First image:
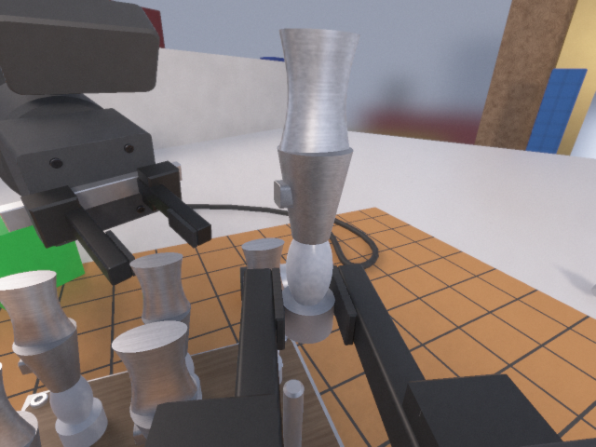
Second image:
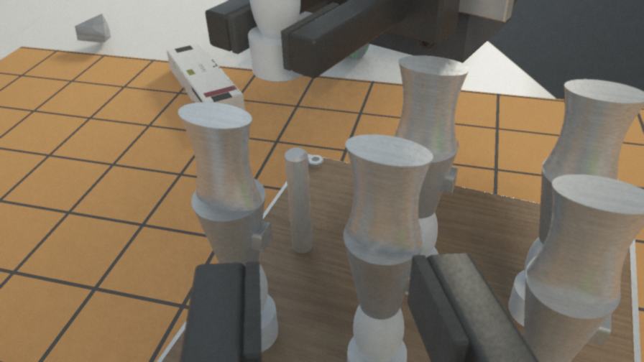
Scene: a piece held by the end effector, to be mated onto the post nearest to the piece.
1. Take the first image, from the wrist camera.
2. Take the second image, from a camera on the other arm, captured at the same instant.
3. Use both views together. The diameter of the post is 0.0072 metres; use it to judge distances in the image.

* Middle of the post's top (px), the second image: (296, 152)
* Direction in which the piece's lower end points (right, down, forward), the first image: [-0.03, 0.91, 0.42]
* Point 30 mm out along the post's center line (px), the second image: (289, 63)

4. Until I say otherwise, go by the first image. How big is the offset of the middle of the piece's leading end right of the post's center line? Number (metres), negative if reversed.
+0.0034

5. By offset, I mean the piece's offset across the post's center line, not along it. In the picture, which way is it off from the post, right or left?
right
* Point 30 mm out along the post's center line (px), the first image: (295, 318)
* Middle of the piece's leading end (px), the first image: (306, 324)
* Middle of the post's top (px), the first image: (293, 386)
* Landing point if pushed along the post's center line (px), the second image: (287, 148)
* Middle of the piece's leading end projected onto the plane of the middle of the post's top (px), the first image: (303, 385)

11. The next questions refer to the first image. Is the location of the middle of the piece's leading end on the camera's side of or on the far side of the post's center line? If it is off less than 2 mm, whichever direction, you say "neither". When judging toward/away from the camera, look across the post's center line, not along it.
neither
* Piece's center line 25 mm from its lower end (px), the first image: (309, 254)
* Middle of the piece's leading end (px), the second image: (280, 68)
